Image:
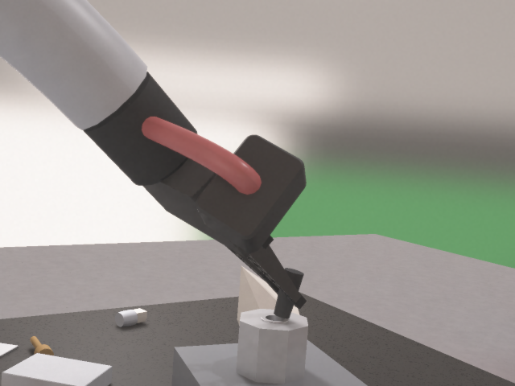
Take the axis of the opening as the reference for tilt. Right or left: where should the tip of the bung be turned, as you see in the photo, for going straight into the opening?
right
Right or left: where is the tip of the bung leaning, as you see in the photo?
left
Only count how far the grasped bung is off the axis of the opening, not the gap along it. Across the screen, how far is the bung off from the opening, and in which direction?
5.0 mm to the right
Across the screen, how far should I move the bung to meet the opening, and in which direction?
5.0 mm to the left
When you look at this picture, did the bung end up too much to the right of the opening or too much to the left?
right
